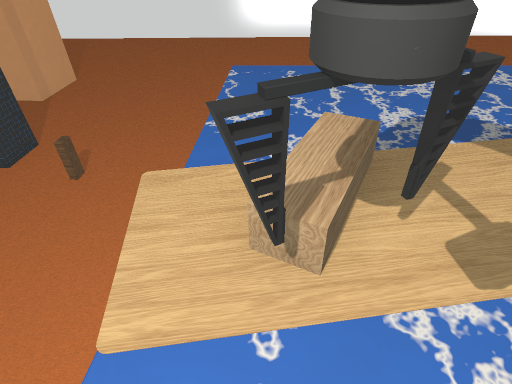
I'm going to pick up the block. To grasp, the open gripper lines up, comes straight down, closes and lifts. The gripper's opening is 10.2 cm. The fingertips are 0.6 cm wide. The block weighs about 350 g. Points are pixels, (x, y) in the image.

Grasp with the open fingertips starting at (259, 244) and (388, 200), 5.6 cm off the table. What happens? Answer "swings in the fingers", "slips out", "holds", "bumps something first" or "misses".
misses
